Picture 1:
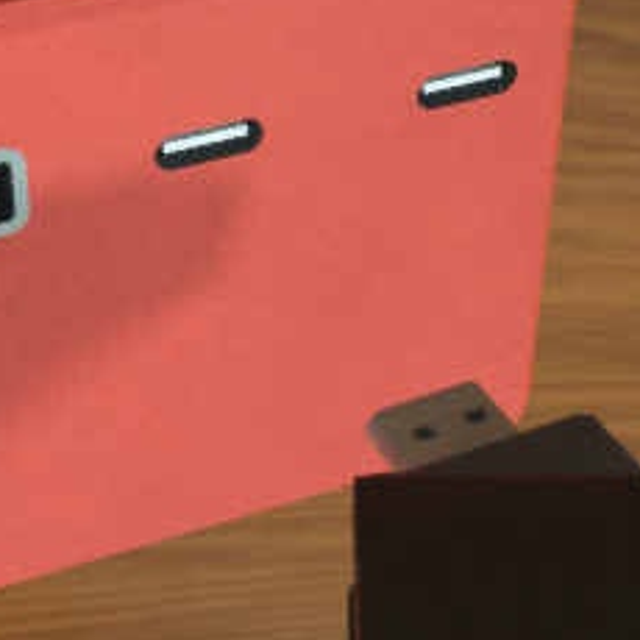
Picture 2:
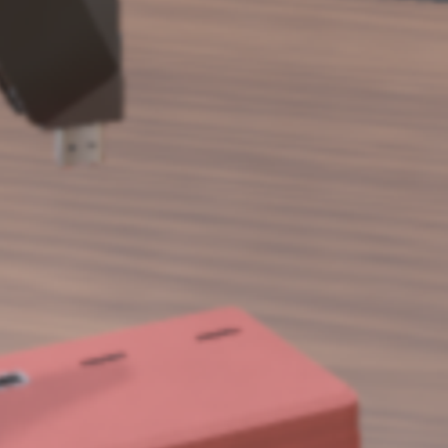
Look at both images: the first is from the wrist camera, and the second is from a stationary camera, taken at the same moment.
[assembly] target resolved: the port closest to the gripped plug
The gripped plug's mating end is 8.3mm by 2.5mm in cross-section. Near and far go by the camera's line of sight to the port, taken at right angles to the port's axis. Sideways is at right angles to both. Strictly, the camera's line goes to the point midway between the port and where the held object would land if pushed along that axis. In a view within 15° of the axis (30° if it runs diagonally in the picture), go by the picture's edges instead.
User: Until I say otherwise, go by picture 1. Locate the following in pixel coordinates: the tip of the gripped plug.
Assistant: [421, 408]
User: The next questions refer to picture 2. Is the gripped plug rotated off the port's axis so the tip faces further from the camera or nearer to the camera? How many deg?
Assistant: Nearer, 0.2°
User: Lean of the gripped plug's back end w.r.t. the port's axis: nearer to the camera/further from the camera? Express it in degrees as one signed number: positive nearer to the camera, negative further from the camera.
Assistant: -0.2
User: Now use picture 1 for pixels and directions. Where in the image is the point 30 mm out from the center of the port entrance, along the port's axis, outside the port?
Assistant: [387, 379]
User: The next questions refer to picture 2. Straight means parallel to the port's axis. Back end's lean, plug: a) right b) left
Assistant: a
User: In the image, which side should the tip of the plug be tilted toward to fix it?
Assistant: Right
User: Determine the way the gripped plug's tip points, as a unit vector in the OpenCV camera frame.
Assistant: [0.03, 0.89, 0.45]
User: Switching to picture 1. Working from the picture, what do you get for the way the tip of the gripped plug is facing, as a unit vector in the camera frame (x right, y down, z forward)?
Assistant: [-0.44, -0.61, 0.66]
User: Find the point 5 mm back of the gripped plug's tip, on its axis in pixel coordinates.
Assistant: [462, 456]
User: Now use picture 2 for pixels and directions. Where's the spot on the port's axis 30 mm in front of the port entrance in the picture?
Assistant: [86, 192]
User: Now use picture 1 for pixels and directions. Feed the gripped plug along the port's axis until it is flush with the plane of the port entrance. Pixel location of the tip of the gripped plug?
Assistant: [209, 130]
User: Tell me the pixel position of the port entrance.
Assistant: [209, 144]
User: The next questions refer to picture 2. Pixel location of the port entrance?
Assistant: [103, 359]
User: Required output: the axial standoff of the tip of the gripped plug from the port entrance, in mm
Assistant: 34.7 mm
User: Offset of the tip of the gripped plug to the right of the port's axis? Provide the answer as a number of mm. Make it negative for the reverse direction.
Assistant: -0.4
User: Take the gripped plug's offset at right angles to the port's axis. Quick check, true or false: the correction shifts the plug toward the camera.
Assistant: True
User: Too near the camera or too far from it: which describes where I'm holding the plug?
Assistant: Too far from it.
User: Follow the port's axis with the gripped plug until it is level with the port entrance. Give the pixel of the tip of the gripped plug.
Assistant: [100, 357]
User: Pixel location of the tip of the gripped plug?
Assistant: [80, 164]
